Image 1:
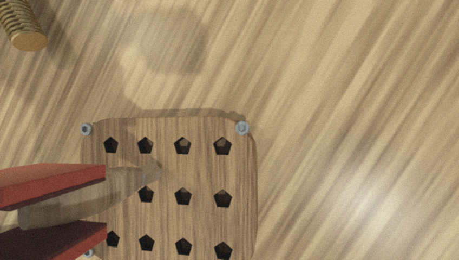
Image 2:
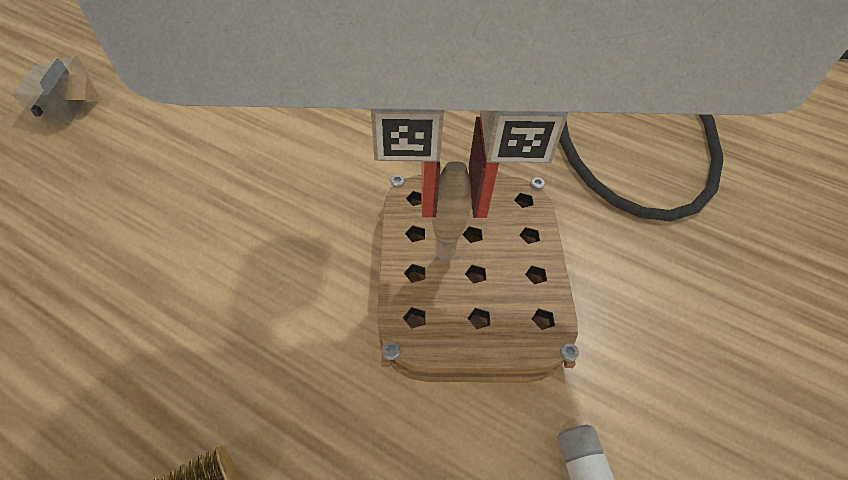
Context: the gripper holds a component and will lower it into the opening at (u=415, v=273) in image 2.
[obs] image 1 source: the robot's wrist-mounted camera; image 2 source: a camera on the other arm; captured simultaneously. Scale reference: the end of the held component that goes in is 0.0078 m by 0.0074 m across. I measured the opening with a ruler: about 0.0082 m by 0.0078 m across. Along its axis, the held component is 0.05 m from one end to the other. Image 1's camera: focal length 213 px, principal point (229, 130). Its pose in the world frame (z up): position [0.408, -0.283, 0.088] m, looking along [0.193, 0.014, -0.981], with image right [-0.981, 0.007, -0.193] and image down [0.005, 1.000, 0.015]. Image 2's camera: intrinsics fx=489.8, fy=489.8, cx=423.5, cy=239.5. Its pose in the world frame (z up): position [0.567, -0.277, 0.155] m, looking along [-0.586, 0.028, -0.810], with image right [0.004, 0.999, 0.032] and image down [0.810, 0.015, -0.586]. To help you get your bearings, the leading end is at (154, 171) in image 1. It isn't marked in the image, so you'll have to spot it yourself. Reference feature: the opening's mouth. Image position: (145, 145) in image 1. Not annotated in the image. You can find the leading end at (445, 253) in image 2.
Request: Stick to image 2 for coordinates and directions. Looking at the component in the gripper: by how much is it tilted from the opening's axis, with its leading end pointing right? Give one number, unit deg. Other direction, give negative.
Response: 0
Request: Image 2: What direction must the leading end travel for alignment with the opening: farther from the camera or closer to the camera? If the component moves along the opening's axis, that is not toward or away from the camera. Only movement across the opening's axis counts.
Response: closer
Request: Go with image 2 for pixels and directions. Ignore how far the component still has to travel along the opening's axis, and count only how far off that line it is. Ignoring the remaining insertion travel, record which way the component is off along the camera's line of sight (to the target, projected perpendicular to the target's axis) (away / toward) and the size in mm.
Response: Away, 7.6 mm
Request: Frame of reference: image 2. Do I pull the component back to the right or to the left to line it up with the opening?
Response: left
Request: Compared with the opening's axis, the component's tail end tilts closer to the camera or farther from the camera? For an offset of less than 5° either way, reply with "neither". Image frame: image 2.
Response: neither
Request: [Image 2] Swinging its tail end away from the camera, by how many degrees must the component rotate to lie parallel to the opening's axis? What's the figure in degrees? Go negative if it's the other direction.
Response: 3
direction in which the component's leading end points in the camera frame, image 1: [0.25, -0.01, 0.97]
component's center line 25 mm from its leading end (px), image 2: (450, 215)
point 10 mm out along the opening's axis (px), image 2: (416, 258)
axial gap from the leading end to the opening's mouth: 3.5 mm
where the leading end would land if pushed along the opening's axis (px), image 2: (444, 258)
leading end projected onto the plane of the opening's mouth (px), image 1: (158, 170)
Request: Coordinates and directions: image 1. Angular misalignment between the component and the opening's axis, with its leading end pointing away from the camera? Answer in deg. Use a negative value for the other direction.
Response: -3
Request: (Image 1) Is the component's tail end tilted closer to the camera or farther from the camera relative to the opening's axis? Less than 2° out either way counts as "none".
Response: farther
